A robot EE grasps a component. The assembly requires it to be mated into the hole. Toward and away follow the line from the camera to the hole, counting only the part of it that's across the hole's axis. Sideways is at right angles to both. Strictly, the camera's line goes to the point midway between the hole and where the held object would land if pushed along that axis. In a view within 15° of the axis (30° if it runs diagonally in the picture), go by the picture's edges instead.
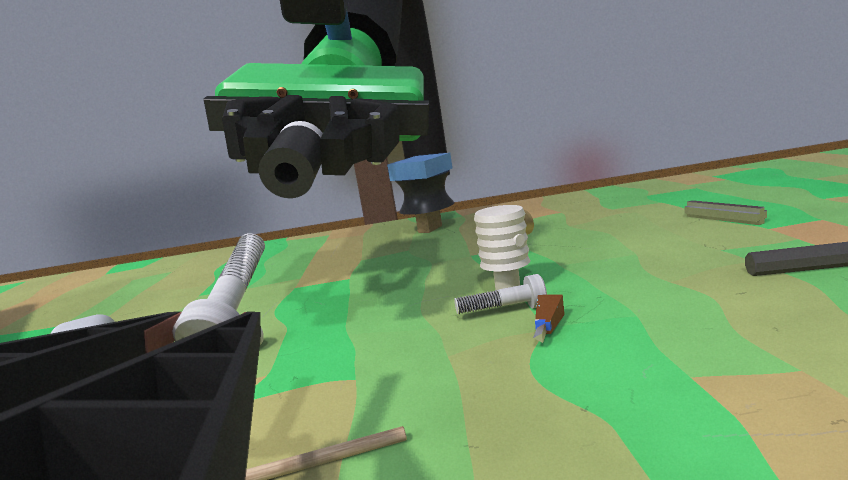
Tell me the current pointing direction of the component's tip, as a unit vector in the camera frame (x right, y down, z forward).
[0.01, -0.56, 0.83]
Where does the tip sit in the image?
(252, 243)
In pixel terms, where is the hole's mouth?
(286, 173)
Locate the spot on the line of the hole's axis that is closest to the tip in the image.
(250, 235)
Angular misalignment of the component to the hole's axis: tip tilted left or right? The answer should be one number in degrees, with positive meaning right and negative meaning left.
-1.4
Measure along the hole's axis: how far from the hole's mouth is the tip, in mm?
46.1 mm
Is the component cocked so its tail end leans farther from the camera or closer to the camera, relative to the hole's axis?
farther
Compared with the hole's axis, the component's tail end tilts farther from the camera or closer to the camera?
farther
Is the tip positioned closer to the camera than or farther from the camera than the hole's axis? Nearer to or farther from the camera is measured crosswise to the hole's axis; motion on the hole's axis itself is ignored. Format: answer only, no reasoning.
farther
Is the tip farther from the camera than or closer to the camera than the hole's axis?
farther
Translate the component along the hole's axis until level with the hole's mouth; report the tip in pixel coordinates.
(287, 180)
